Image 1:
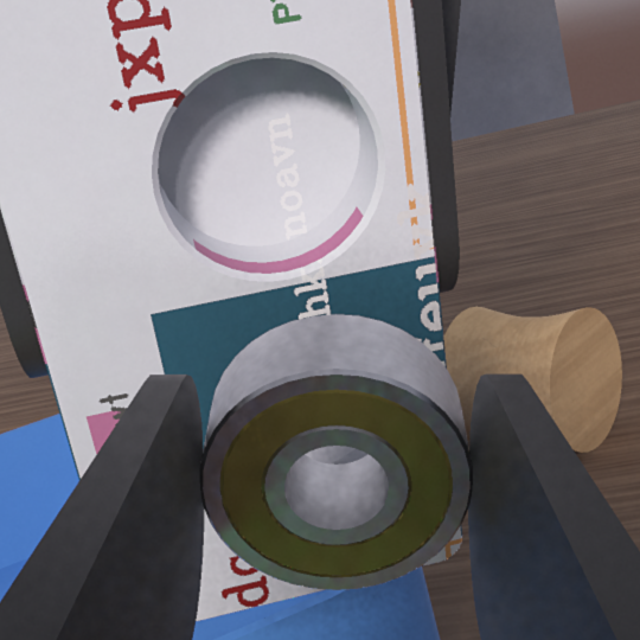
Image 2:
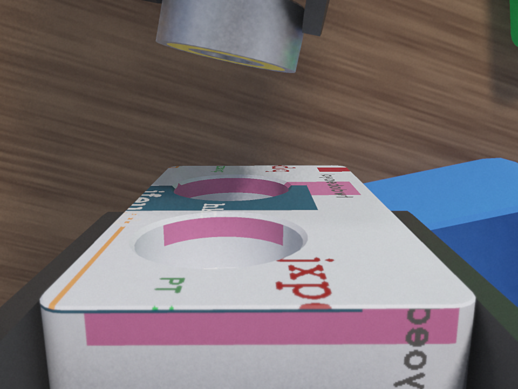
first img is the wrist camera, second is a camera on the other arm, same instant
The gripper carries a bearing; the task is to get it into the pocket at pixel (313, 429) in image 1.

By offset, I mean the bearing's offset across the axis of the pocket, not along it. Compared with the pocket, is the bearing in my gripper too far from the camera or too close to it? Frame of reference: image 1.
It's too close to the camera.

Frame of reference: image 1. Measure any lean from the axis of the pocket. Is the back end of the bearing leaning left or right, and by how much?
Left, 12°

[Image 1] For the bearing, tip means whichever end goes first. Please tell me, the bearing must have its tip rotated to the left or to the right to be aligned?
To the left.
